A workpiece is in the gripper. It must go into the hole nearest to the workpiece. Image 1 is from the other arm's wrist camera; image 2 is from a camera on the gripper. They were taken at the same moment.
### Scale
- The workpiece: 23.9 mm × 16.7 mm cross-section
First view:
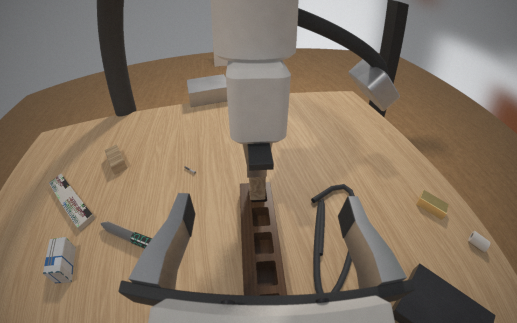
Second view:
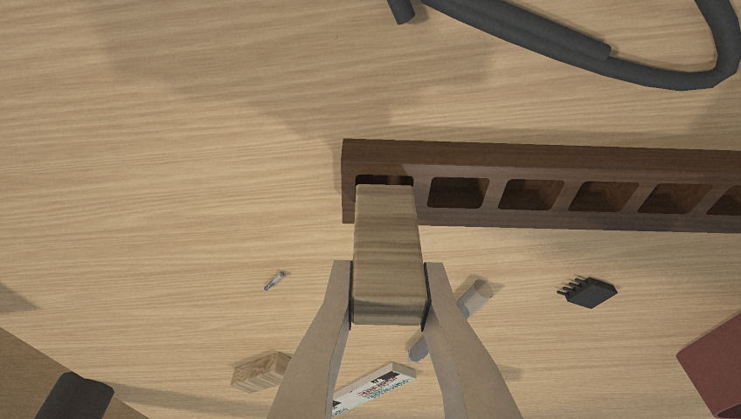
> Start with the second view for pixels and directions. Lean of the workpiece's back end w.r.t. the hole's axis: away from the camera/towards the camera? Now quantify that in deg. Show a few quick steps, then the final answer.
Tip at (383, 198)
50 mm back along its center line: (387, 298)
If it were straight, that would be at (387, 298)
The difference has a component of 0.1 px away from the camera
At about 1.67 px/mm, that's 0.1 / 1.67 = 0.1 mm
Its back end leans asin(0.1 / 50) = 0° that way
So: 0 degrees
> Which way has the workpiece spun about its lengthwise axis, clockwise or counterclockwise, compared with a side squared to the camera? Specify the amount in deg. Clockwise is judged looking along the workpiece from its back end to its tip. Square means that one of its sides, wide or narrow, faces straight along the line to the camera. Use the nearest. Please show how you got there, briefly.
Across its tip, its midline runs from (358, 197) to (408, 198)
Square to the camera, that would run from (358, 199) to (408, 197)
So it's rolled about 5° clockwise
So: 5 degrees clockwise
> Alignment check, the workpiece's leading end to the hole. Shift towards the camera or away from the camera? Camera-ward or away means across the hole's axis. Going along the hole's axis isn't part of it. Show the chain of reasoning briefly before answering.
The second view: tip at (383, 198), hole at (383, 191)
The first view: tip at (257, 192), hole at (258, 193)
Let g be the gap along the axis, d the offset away from the second view's camera, and s the offset to the right in the second view
s ≈ -0.2 mm
In the second view it looks 3.0 mm out along the axis: 0.65 g + 0.76 d = 3.0
In the first view it looks -1.9 mm across the axis (right is positive): -0.99 d + 0.17 s = -1.9
Solving: g = 2.4 mm, d = 1.9 mm
So: Towards
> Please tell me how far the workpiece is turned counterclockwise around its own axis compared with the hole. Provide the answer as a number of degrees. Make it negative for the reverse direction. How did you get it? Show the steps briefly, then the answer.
Across its tip, its midline runs from (358, 197) to (408, 198)
Matched to the hole, that would run from (358, 197) to (408, 198)
So it's rolled about 0°
So: 0
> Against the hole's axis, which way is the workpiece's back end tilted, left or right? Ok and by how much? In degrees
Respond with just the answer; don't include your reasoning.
0 degrees
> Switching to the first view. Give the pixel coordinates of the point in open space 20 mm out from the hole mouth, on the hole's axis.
(258, 181)
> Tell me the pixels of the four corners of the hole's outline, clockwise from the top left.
(250, 186), (265, 185), (267, 201), (251, 202)
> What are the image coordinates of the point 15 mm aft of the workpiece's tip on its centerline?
(256, 182)
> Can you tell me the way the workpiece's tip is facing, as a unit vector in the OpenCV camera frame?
[0.00, 0.77, 0.64]
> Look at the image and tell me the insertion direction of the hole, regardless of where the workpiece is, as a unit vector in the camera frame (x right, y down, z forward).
[0.00, 0.77, 0.64]
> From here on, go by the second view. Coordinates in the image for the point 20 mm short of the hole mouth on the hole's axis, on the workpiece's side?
(385, 224)
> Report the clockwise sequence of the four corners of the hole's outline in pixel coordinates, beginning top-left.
(355, 174), (414, 176), (409, 206), (355, 205)
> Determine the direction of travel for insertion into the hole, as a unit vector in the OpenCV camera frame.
[0.00, -0.69, 0.73]
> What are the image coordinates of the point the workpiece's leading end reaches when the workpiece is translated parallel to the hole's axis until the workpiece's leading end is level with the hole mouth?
(383, 194)
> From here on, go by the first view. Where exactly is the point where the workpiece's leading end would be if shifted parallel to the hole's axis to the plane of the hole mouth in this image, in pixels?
(257, 193)
